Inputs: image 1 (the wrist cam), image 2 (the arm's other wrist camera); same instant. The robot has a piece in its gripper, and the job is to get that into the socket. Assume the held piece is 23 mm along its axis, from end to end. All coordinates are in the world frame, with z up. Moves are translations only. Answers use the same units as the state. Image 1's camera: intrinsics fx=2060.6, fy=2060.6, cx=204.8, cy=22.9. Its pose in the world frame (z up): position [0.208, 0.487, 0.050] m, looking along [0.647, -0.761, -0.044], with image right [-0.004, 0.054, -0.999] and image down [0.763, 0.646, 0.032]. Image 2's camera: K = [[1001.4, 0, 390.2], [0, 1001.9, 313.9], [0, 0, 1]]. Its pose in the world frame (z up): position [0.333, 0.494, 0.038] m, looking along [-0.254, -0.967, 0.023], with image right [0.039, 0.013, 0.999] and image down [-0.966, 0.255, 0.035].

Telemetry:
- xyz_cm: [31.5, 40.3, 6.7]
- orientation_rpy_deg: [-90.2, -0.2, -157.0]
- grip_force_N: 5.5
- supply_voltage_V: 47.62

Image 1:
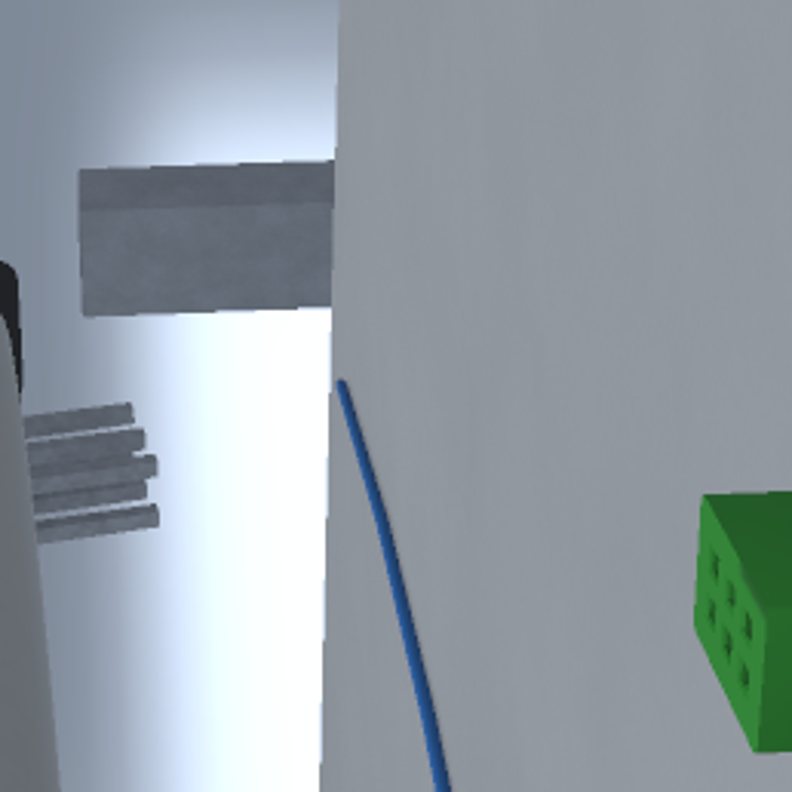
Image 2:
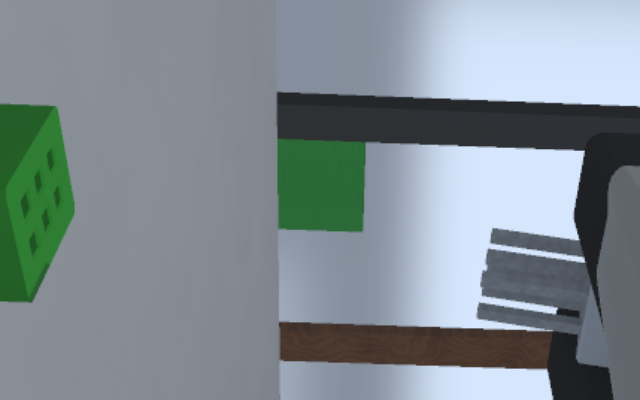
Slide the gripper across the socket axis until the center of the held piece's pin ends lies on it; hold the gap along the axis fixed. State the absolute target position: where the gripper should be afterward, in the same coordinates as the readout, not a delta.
[32.1, 41.2, 6.7]
